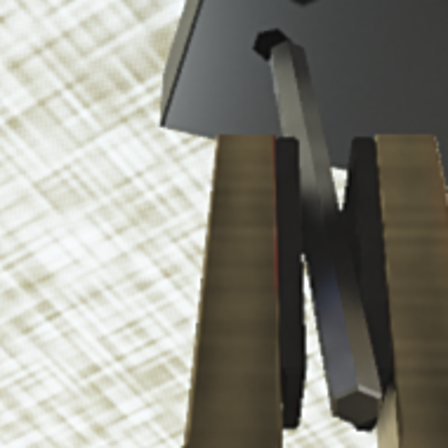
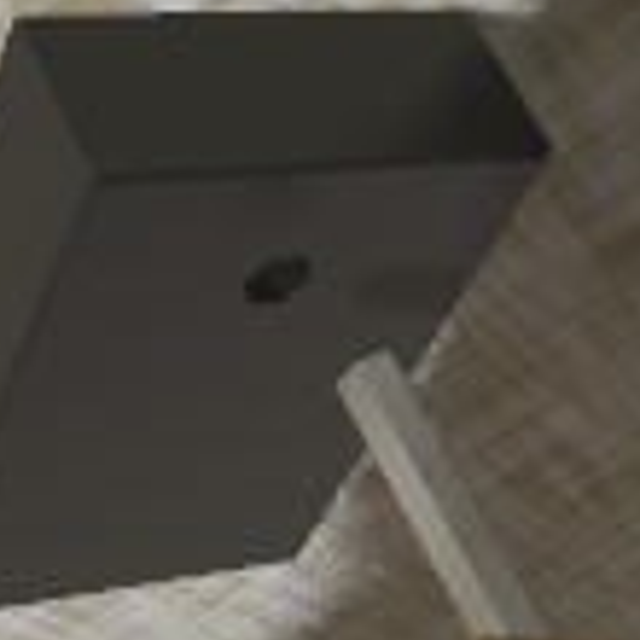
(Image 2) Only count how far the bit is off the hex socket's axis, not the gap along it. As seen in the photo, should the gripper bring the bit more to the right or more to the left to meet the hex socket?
It should bring it more to the left.

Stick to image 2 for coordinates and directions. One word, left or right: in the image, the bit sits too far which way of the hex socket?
right

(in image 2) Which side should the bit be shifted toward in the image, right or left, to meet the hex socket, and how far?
Left, 1.6 mm

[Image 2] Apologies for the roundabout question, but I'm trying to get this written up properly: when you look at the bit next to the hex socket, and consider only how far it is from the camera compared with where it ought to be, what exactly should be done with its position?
Move it closer to the camera

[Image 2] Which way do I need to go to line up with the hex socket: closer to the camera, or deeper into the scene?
Closer to the camera.

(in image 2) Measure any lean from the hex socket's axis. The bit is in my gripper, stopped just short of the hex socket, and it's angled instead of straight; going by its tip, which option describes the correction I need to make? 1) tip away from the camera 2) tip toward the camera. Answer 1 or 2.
1

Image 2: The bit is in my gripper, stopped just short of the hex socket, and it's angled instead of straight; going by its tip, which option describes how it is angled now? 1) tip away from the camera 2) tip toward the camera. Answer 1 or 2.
2

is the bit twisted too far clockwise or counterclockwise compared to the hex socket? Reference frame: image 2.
counterclockwise
